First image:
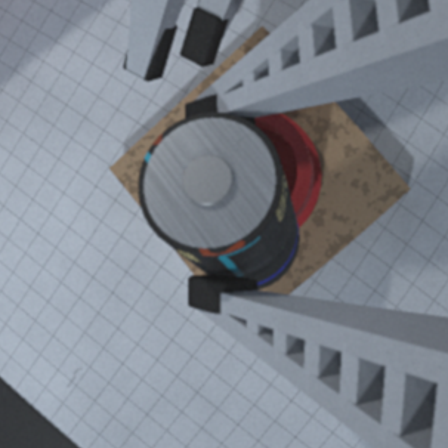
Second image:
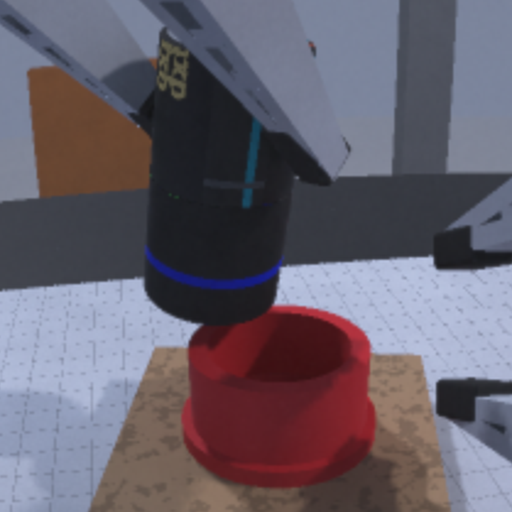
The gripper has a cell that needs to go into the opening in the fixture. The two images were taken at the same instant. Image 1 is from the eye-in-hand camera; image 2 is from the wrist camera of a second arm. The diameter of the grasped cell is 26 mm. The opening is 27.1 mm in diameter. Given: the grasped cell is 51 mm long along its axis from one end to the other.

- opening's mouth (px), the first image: [244, 170]
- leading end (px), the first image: [247, 238]
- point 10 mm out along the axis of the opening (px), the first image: [238, 166]
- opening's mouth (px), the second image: [279, 344]
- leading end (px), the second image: [210, 287]
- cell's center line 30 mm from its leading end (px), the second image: [225, 145]
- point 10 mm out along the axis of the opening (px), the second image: [279, 295]
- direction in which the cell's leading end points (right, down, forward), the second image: [-0.13, 0.80, 0.59]
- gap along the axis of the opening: 6.7 mm
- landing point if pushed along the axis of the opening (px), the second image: [211, 318]
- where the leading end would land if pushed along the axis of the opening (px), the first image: [251, 238]
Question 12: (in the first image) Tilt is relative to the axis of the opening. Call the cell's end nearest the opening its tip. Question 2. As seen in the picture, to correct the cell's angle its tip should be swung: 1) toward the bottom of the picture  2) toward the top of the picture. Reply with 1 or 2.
2
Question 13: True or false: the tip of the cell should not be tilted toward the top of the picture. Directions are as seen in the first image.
False
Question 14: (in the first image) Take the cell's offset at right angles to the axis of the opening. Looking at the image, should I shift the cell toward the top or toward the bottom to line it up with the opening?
Shift it toward the top of the image.
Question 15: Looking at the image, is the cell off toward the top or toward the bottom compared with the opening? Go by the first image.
It's off toward the bottom of the image.
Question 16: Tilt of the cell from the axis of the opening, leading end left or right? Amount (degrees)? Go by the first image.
left, 1 degree
